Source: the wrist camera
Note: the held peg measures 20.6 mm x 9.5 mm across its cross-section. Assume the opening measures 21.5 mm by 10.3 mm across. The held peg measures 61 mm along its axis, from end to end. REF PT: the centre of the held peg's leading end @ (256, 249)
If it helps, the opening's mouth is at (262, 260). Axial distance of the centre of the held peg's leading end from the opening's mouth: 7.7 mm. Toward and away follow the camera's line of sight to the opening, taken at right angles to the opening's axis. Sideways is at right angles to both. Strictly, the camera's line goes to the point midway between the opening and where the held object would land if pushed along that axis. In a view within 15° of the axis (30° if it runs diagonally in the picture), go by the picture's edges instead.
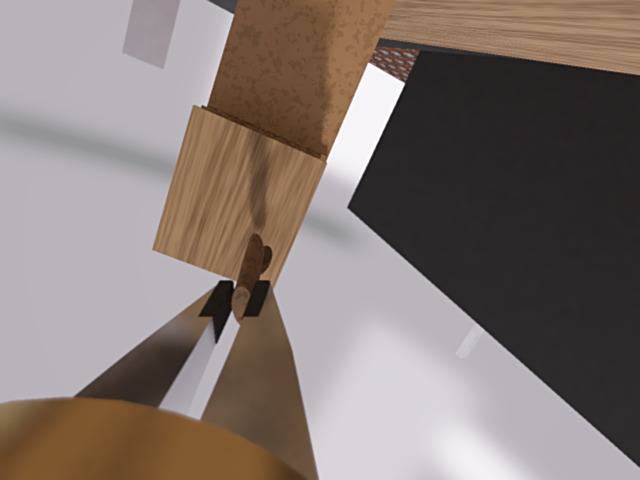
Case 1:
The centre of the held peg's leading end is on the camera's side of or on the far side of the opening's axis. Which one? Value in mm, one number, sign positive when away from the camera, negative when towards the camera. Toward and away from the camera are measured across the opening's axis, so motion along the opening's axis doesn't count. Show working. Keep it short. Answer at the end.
Tip at (256, 249), opening at (262, 260)
Gap along the axis ≈ 7.7 mm
Pushed straight in, it lands at (258, 244)
Its miss has a component of 13.1 px towards the camera
Scale that way ≈ 1.48 px/mm
Offset = 13.1 / 1.48 = 8.9 mm
So: -8.9

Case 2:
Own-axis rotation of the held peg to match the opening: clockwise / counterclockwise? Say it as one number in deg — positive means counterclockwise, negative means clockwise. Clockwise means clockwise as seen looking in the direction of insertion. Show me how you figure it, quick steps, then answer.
Across its tip, its midline runs from (248, 249) to (264, 249)
Matched to the opening, that would run from (248, 246) to (263, 252)
So it's rolled about 23° counterclockwise
So: -23

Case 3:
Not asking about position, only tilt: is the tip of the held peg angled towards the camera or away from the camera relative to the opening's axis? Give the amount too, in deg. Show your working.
If it were straight, the held peg would be seen about 24° from end-on
It's seen about 25° from end-on
Its tail end leans 25 - 24 = 1° away from the camera, so its tip points towards the camera
So: Towards, 1 degree

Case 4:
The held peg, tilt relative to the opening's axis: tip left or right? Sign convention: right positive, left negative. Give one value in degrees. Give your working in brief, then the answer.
Tip at (256, 249)
50 mm back along its center line: (245, 293)
If it were straight, that would be at (237, 289)
The difference has a component of 9.4 px right
At about 2.18 px/mm, that's 9.4 / 2.18 = 4.3 mm
Its tail end leans asin(4.3 / 50) = 5° that way, so its tip points left
So: -5
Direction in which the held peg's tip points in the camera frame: [-0.07, -0.39, 0.92]
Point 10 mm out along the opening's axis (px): (259, 267)
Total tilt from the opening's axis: 5 degrees
